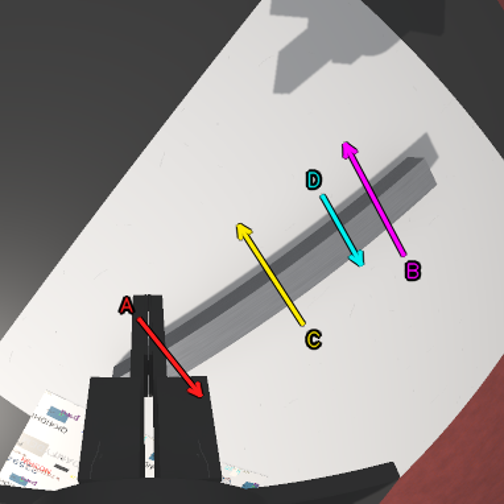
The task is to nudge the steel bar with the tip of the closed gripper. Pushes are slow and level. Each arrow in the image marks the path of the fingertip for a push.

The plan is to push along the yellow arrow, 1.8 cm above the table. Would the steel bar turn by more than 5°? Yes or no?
Yes
